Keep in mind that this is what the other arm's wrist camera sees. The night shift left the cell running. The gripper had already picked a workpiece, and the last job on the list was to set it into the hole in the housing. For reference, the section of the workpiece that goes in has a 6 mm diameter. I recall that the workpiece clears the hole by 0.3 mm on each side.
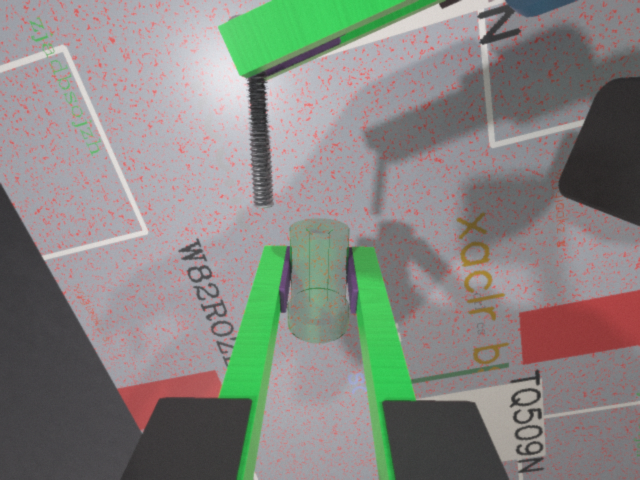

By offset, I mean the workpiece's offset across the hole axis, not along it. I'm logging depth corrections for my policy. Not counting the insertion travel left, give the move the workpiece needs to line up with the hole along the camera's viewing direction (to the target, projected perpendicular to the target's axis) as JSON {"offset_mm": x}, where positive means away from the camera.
{"offset_mm": 7.0}
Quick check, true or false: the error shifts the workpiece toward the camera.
True
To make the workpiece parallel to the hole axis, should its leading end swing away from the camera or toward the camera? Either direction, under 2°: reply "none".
none
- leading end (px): [263, 205]
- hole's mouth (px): [319, 228]
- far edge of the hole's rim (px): [318, 224]
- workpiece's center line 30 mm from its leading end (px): [257, 90]
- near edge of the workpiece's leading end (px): [263, 208]
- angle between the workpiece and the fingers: 68°
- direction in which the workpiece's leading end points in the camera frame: [-0.01, 0.92, 0.39]
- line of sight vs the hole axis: 69°
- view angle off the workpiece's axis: 73°
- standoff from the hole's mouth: 10.0 mm
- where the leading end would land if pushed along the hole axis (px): [265, 237]
